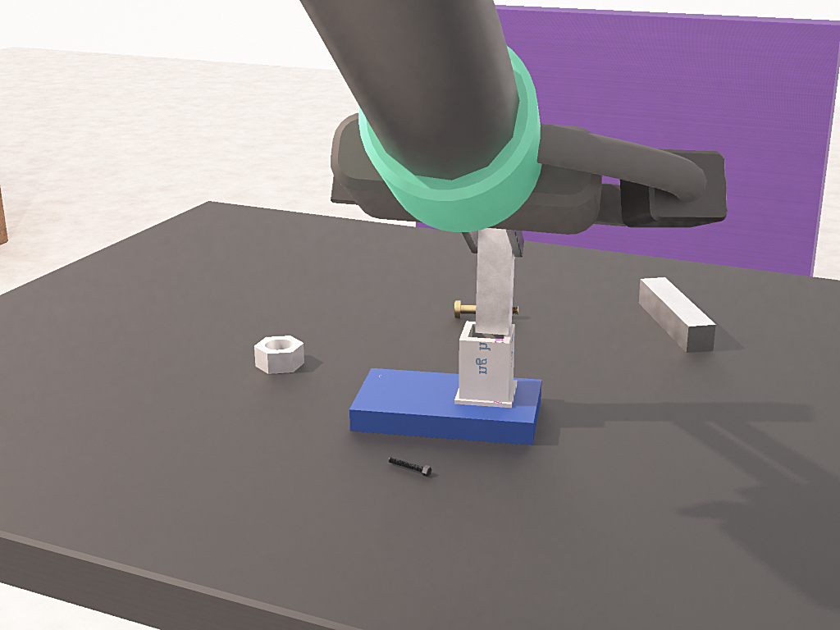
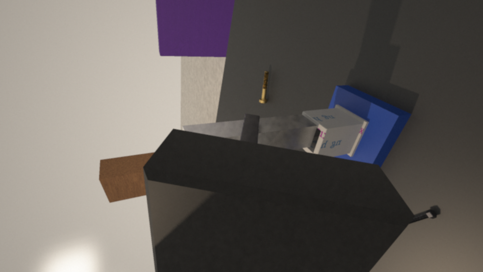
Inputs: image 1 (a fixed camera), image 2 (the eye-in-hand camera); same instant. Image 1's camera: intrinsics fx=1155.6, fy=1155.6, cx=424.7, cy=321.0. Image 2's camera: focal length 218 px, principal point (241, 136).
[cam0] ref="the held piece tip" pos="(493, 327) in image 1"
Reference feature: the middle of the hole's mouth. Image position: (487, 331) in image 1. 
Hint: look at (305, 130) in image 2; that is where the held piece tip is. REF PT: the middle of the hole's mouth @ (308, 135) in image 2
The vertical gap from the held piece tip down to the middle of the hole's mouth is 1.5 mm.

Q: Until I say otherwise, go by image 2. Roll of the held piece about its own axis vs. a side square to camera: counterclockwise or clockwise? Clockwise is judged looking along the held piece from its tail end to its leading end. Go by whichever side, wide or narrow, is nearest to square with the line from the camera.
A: Clockwise

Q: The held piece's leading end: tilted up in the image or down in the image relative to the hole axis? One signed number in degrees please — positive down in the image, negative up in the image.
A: 0
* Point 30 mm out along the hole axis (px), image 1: (488, 279)
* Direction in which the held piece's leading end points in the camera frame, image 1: [-0.01, 0.92, 0.39]
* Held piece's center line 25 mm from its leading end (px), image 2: (277, 134)
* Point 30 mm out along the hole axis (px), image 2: (274, 140)
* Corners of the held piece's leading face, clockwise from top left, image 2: (301, 114), (317, 125), (310, 146), (295, 134)
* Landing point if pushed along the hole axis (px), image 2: (307, 130)
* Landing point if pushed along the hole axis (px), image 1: (493, 330)

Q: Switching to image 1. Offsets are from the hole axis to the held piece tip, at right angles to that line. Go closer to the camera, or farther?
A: Closer.

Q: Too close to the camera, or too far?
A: Too far.
